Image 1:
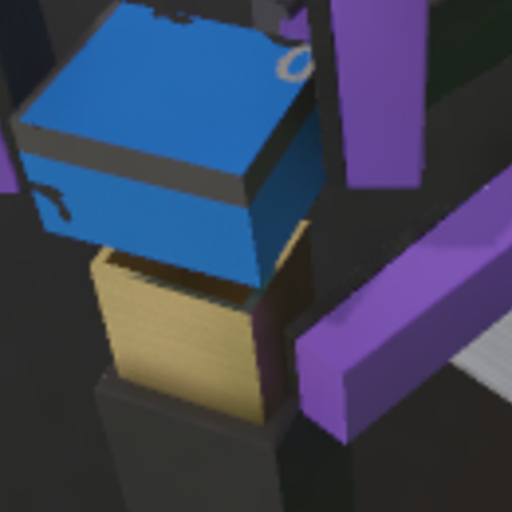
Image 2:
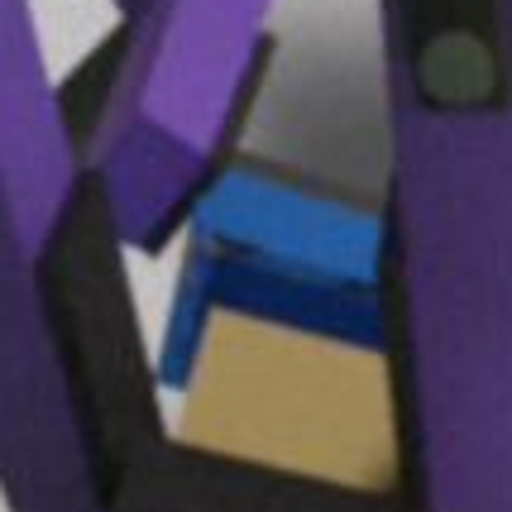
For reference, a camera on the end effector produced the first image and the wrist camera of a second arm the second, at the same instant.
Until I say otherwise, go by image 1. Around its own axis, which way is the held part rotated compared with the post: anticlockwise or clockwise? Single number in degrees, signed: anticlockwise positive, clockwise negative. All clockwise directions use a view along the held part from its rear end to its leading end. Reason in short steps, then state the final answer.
Across its leading end, its midline runs from (95, 169) to (302, 221)
Matched to the post, that would run from (96, 168) to (301, 223)
So it's rolled about 1° anticlockwise
So: 1
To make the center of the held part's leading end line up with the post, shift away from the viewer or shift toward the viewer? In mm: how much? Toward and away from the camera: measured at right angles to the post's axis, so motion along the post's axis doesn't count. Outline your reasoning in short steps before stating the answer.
Image 1: leading end at (196, 195), post at (200, 242)
Image 2: leading end at (293, 347), post at (302, 400)
Let g be the gap along the axis, d the offset away from image 1's camera, and s the offset to the right in image 1
s ≈ 0.4 mm
In image 1 it looks 5.0 mm out along the axis: 0.69 g + 0.72 d = 5.0
In image 2 it looks -1.9 mm across the axis (right is positive): 0.62 d - 0.79 s = -1.9
Solving: g = 9.9 mm, d = -2.6 mm
So: away, 2.6 mm
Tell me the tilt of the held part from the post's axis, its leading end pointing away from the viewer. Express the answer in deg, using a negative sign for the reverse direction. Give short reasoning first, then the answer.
If it were straight, the held part would be seen about 46° from end-on
It's seen about 47° from end-on
Its rear end leans 47 - 46 = 1° away from the viewer, so its leading end points toward the viewer
So: -1
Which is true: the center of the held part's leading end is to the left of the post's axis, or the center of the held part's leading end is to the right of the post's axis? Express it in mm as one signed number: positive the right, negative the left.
0.4
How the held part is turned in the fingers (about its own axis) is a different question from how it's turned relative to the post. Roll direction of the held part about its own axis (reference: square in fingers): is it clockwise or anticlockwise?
clockwise
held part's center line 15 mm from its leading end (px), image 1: (173, 83)
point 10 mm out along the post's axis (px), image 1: (189, 178)
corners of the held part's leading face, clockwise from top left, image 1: (140, 112), (340, 160), (261, 290), (46, 232)
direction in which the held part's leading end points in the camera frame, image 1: [0.02, 0.70, 0.71]
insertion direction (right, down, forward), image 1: [-0.01, 0.70, 0.72]
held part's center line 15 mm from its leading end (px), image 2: (317, 262)
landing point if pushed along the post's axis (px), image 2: (278, 410)
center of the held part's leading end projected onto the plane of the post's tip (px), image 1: (207, 259)
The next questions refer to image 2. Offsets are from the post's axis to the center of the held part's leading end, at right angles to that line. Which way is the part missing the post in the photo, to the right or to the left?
It's missing it to the left.
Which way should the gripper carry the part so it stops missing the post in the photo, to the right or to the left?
It should carry it to the right.
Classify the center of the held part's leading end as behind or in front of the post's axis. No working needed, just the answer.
behind
